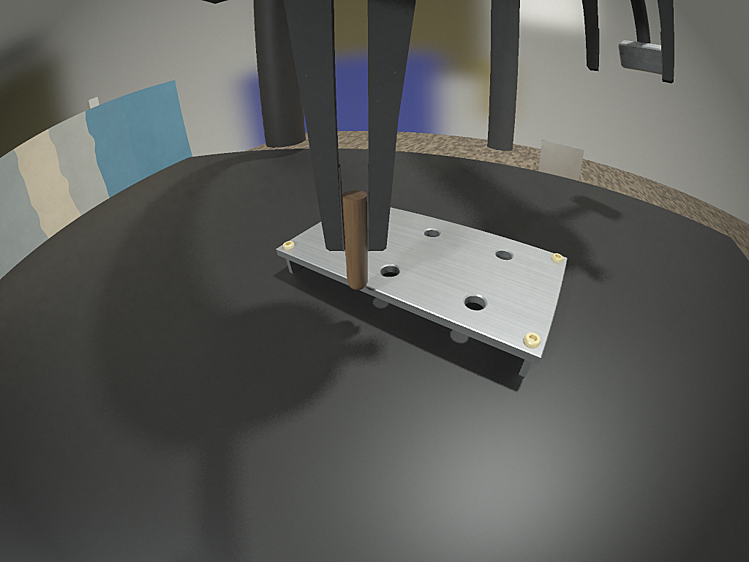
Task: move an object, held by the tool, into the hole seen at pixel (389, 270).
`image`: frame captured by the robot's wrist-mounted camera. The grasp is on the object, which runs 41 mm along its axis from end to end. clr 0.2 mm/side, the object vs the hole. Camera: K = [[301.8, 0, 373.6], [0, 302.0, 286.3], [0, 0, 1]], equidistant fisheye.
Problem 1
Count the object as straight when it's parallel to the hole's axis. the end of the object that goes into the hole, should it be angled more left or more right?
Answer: right
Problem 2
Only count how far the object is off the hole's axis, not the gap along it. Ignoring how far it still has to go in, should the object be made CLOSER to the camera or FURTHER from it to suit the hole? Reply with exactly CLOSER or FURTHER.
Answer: FURTHER
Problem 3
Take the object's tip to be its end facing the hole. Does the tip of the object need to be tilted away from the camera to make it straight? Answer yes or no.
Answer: no
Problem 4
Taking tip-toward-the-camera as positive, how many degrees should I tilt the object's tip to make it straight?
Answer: 2 degrees
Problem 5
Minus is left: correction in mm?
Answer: 15 mm
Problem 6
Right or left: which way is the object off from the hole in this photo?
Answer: It's off to the left.
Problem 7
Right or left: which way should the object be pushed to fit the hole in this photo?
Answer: It should be pushed to the right.
